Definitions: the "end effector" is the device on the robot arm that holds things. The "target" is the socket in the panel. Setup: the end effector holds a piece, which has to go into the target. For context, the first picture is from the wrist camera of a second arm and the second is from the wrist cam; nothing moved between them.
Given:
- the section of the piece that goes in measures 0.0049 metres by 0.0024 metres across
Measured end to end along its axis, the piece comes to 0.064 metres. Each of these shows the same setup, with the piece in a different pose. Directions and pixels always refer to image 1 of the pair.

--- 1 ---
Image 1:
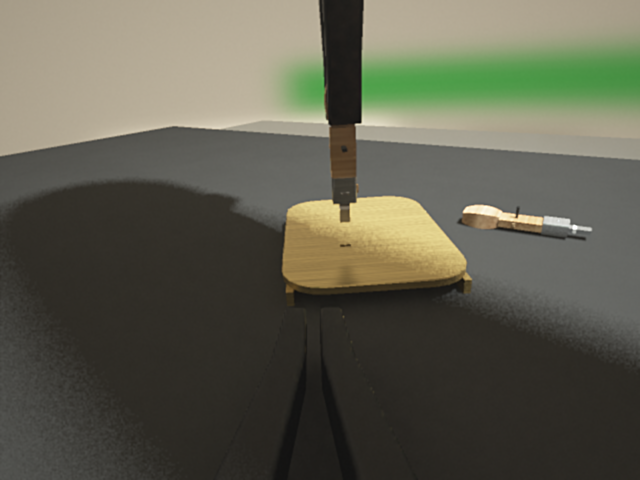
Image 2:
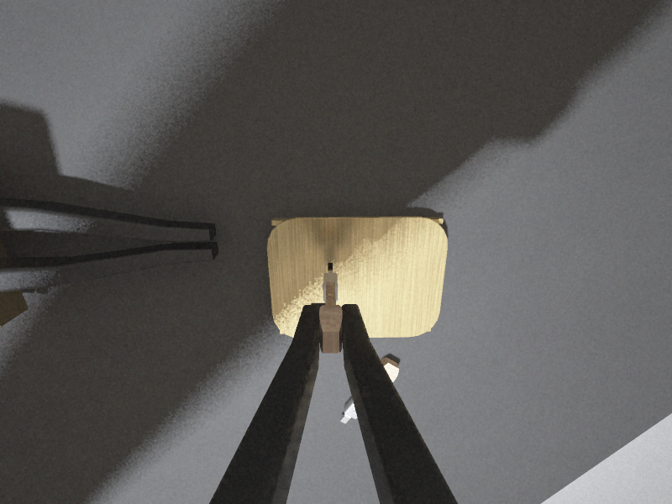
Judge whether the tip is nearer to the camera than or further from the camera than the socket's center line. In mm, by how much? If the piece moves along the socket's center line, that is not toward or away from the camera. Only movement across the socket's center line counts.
0.0 mm
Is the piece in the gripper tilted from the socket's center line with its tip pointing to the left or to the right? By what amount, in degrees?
0.0 degrees

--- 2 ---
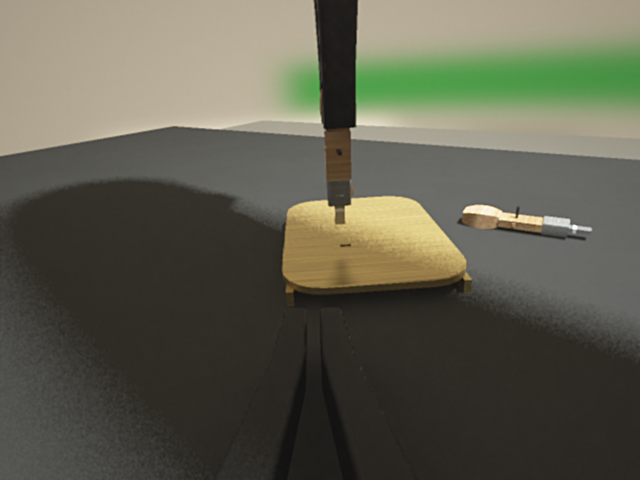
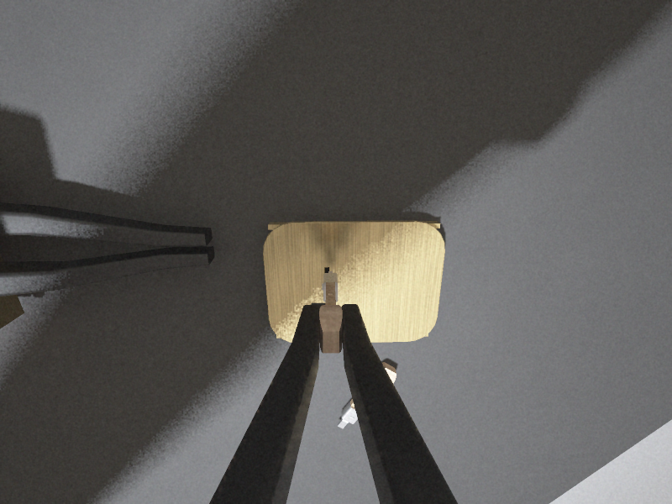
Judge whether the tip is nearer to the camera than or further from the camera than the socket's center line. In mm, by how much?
1.9 mm further
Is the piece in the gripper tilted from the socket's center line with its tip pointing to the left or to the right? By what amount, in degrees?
0.2 degrees left

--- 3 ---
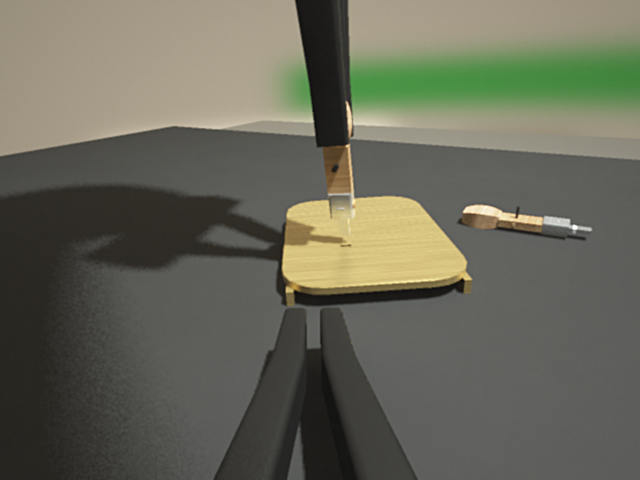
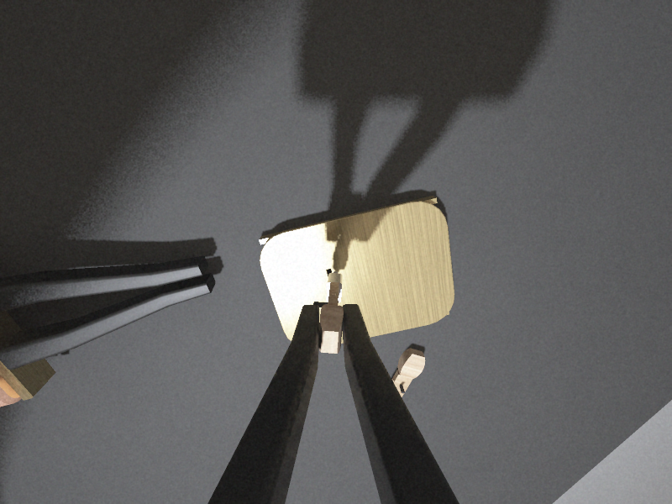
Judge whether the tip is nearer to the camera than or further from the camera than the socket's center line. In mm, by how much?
3.5 mm further
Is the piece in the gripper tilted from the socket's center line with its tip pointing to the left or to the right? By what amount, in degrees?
3.6 degrees right

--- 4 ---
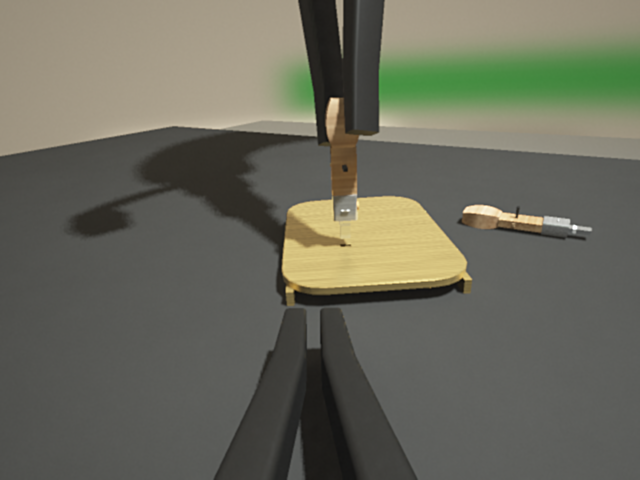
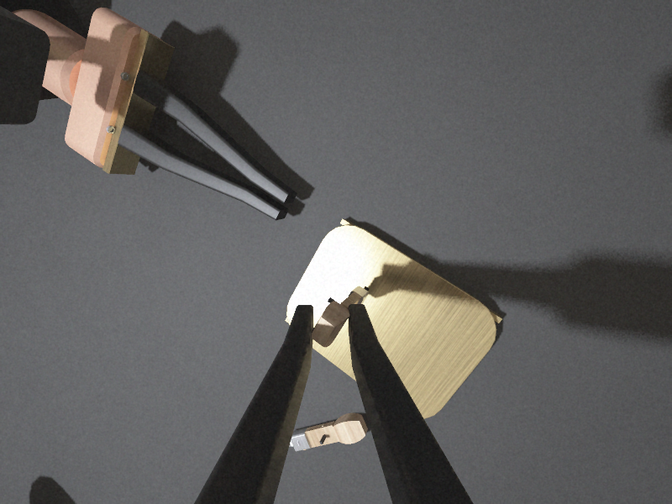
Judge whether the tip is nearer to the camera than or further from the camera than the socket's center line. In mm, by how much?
0.1 mm nearer
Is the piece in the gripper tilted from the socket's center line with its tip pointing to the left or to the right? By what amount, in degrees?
0.2 degrees left

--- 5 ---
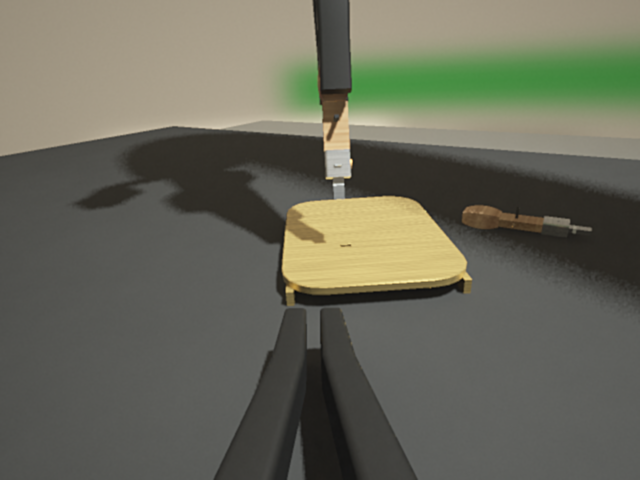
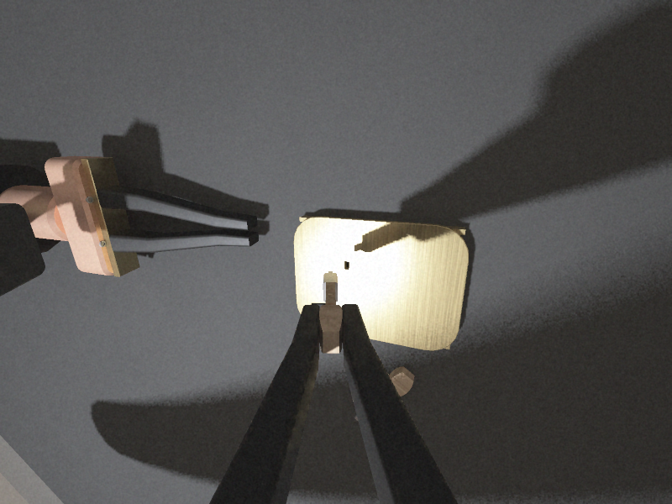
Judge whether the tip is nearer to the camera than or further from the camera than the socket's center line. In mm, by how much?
2.2 mm nearer
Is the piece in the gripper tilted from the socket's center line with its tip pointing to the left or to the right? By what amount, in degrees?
1.0 degrees right
